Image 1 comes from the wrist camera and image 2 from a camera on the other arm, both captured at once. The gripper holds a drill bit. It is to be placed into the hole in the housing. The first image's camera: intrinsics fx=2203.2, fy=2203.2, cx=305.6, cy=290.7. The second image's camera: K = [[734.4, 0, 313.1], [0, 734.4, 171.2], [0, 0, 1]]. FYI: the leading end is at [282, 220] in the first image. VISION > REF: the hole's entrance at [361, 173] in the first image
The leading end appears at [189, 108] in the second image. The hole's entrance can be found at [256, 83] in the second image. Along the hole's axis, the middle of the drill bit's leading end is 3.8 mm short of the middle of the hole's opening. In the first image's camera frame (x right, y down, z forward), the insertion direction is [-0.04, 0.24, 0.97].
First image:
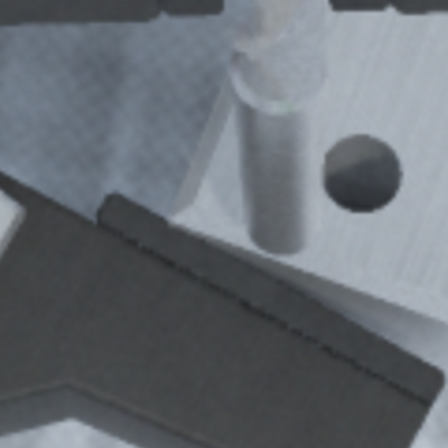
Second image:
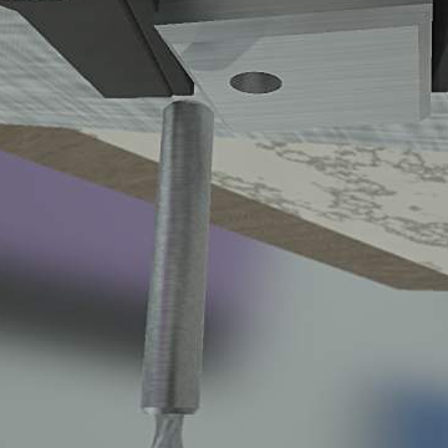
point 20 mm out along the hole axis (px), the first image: [382, 70]
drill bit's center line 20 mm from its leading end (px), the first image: [279, 117]
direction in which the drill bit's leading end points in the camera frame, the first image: [0.00, 0.25, 0.97]
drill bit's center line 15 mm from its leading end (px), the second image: [179, 260]
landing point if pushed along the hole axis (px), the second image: [191, 72]
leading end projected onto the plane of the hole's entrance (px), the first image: [281, 236]

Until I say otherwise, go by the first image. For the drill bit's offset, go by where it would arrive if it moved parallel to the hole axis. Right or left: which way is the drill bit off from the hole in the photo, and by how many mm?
Left, 4.5 mm

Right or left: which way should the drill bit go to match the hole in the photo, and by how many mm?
Right, 4.5 mm

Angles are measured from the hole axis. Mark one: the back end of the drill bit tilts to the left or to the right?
left

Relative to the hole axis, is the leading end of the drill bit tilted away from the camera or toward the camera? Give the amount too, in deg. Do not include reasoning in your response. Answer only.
0 deg

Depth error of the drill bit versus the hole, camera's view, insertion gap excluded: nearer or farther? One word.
nearer

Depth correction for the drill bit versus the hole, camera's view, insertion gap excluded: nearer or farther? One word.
farther
